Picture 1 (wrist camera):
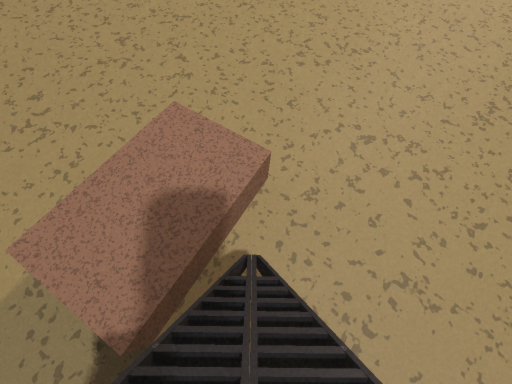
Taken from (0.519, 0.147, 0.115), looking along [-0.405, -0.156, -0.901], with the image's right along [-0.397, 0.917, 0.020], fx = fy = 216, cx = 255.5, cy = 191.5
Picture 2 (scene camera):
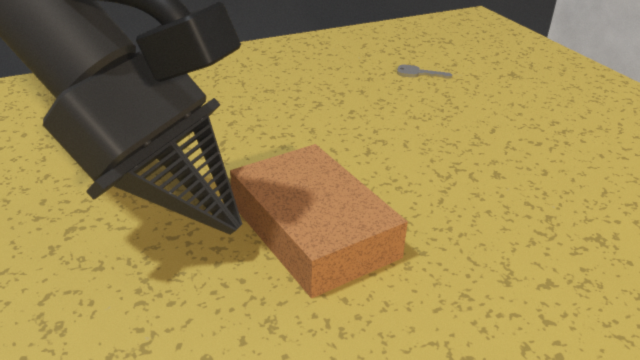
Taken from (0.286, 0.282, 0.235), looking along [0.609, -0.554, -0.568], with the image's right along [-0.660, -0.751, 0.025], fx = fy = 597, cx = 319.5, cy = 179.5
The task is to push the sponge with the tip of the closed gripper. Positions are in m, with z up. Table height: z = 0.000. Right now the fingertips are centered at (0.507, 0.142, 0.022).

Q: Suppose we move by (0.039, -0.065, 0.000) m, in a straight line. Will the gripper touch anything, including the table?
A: Yes

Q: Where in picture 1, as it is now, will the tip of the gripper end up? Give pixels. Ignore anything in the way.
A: (57, 288)
